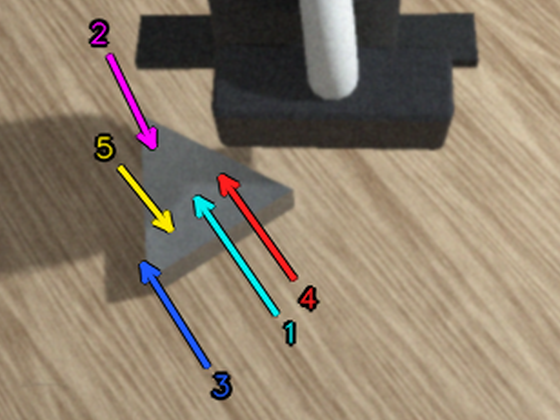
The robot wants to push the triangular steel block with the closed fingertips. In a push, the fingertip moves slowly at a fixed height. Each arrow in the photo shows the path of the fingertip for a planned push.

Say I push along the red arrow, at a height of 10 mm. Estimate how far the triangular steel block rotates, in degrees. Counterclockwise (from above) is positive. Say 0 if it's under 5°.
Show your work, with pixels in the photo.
The push goes from (293, 278) to (221, 177).
In the photo, it goes mostly up.
The center of mass is at (196, 200).
The push's line passes right of the center of mass.
Pushing up, right of the center of mass, turns it counterclockwise.
Answer: 40
